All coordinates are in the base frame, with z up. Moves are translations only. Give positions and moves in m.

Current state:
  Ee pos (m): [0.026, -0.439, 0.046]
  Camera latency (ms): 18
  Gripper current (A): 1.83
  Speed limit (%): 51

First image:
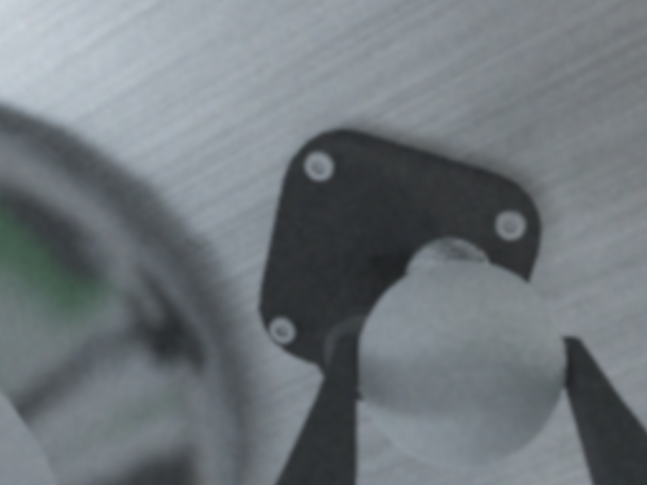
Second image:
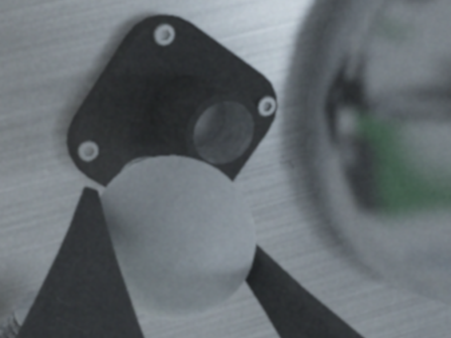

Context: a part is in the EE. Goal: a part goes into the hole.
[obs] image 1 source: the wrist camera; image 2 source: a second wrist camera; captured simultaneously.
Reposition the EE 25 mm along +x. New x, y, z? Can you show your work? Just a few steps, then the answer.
Now at [0.026, -0.439, 0.046]
Move by [0.025, 0.000, 0.000]
x: 0.026 + 0.025 = 0.051
y: -0.439 + 0.000 = -0.439
z: 0.046 + 0.000 = 0.046
So: [0.051, -0.439, 0.046]
